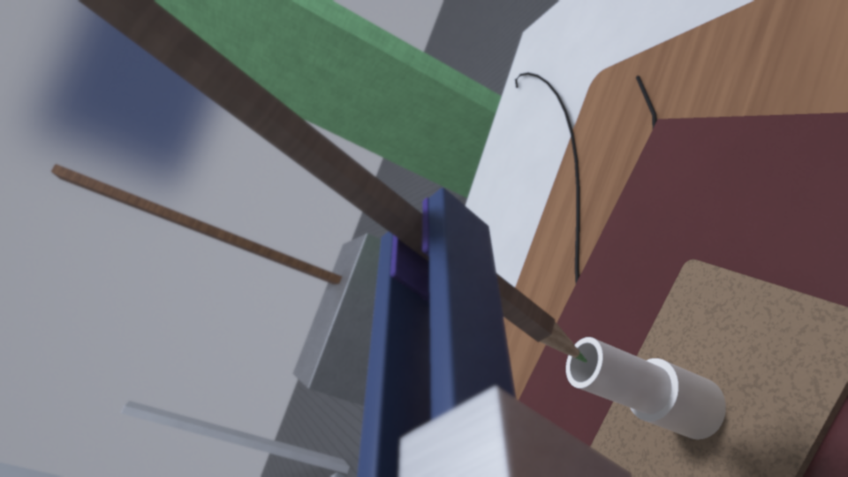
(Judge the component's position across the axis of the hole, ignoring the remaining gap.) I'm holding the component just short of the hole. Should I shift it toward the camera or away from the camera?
I should shift it away from the camera.
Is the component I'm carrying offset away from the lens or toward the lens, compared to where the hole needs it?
It's offset toward the lens.
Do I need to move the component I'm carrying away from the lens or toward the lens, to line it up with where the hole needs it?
I need to move it away from the lens.
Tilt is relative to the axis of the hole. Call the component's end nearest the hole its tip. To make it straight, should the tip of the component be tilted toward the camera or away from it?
The tip should be tilted 11° toward the camera.
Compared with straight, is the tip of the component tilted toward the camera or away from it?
The tip is tilted 11° away from the camera.
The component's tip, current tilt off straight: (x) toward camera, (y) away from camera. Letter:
y
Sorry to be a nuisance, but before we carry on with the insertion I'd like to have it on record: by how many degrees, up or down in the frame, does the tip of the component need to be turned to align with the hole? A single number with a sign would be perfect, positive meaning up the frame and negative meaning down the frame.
+11°
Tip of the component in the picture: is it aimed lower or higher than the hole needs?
lower
